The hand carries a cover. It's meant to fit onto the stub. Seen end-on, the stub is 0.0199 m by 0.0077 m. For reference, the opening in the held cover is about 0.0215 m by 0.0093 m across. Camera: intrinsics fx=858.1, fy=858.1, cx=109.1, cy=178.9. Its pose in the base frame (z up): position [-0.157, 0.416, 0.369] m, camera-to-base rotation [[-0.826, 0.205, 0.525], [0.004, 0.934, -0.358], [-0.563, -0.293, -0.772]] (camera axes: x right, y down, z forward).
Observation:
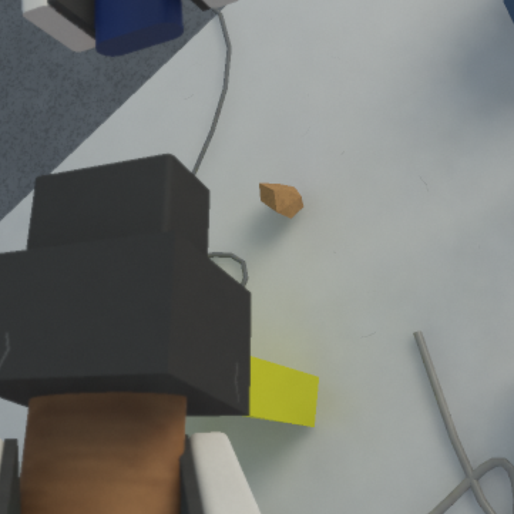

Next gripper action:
Tilt the cover's back end 6 degrees right and 6 degrees to the far side, pivoting on its leading end. Move the cover 4.3 mm right and 0.9 mm to the near side. Then push it straight on.
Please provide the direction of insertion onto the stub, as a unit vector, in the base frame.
[0.00, -1.00, 0.03]
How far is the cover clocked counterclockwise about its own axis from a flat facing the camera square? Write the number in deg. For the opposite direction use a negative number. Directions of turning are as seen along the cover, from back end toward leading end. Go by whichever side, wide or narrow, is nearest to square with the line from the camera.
31
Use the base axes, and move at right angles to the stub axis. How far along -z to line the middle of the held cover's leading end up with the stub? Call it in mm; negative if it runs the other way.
1.5
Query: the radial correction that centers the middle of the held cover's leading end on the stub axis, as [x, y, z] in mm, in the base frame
[-4.1, -0.1, -1.5]
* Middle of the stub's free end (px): (138, 40)
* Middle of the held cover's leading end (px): (122, 183)
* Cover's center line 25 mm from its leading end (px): (112, 306)
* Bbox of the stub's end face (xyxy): [95, 22, 183, 56]
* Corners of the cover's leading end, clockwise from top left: (32, 176), (171, 151), (212, 191), (81, 211)
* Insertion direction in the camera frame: [-0.02, -0.94, 0.33]
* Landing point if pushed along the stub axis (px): (118, 43)
